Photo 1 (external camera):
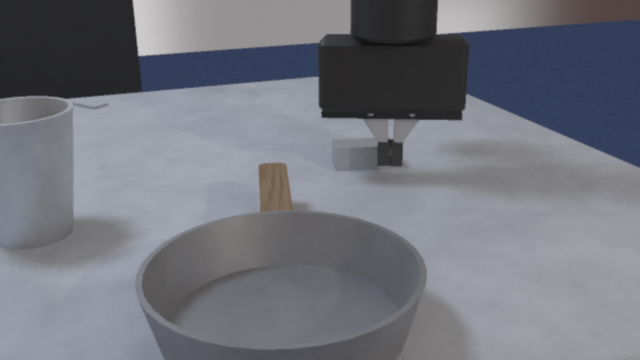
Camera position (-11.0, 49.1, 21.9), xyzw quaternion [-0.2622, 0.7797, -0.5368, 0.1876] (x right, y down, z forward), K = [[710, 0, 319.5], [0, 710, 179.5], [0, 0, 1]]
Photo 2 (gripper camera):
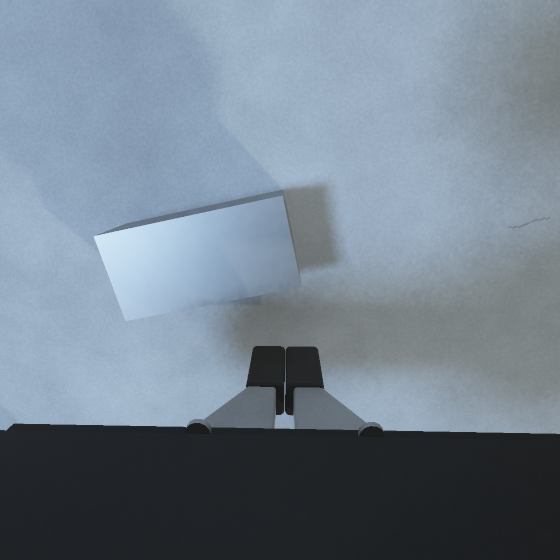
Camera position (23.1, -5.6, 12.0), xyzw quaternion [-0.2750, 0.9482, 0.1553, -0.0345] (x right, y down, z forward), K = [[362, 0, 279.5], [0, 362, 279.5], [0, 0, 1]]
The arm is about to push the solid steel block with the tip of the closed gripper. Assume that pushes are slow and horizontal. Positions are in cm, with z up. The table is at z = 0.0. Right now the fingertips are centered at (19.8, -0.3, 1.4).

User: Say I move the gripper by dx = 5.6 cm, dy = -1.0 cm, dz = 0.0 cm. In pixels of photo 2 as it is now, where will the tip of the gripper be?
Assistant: (148, 248)

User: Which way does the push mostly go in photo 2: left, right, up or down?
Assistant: left

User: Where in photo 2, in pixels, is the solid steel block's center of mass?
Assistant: (207, 252)

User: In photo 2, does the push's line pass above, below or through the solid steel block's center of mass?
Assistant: Below it

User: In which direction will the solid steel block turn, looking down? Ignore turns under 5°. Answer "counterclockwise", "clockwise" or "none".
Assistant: clockwise

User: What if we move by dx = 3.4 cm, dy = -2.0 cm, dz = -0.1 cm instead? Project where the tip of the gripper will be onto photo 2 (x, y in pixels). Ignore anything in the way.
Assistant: (226, 255)

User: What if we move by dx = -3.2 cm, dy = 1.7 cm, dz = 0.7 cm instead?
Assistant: (337, 452)

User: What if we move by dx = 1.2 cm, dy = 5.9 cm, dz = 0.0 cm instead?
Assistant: (174, 460)

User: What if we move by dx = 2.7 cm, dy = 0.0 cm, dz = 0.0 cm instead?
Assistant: (213, 319)
